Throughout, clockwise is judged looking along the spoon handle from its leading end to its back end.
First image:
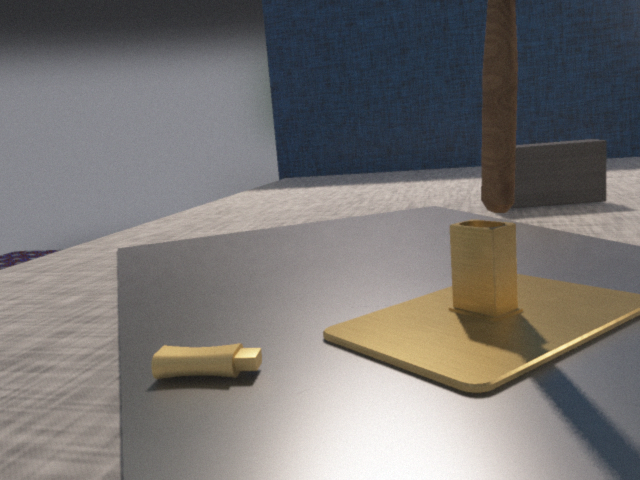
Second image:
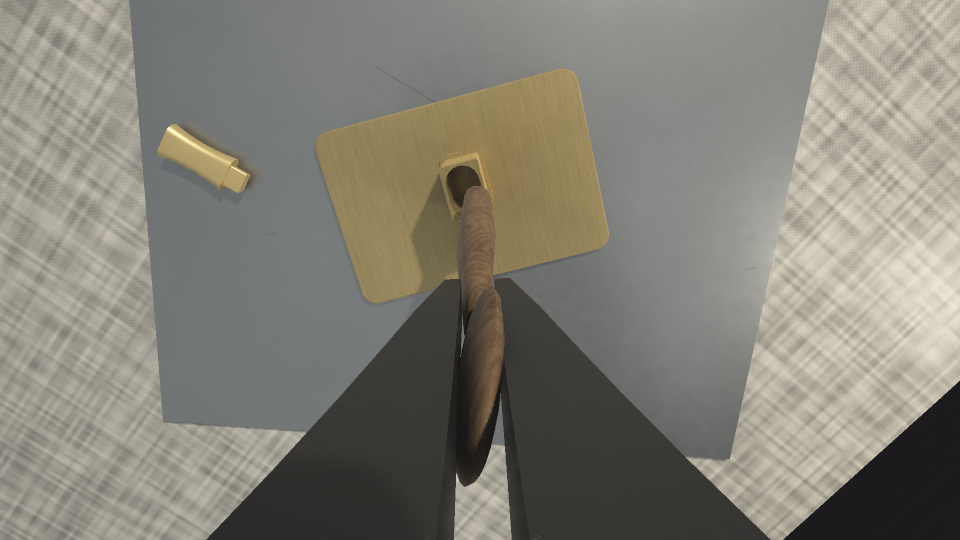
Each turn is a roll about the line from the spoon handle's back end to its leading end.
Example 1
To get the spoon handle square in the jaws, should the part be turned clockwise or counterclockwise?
clockwise

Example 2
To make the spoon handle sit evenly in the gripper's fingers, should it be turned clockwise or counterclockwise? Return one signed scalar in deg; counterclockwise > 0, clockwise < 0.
-12.9
